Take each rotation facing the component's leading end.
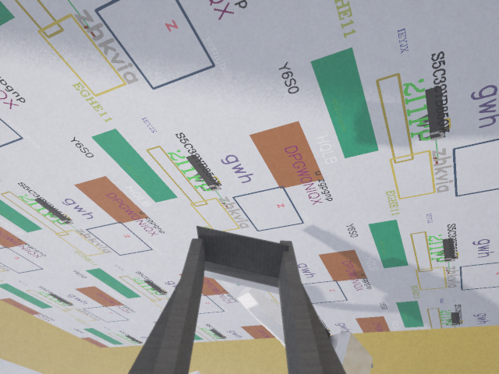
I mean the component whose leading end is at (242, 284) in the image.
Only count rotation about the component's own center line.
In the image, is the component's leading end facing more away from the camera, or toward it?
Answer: Away

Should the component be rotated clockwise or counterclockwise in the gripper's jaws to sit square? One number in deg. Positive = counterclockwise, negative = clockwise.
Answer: -15

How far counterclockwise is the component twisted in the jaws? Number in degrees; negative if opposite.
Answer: 15
